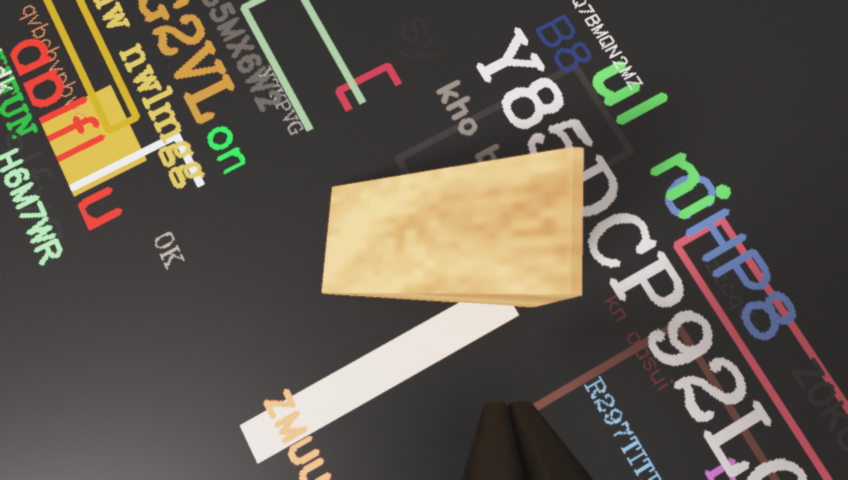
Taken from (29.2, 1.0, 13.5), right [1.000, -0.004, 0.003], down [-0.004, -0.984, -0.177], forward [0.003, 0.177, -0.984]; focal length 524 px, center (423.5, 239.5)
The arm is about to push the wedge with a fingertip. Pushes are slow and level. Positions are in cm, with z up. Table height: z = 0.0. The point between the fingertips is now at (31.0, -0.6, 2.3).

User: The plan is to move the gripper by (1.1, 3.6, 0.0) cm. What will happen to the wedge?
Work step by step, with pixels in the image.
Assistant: The push goes from (506, 415) to (551, 244).
In the image, it goes mostly up.
The center of mass is at (465, 239). Projected to the push's height, it's at (469, 232).
The push's line passes right of the center of mass.
Pushing up, right of the center of mass, turns it counterclockwise.
Answer: It slides, and turns counterclockwise by about 25° (seen from above).
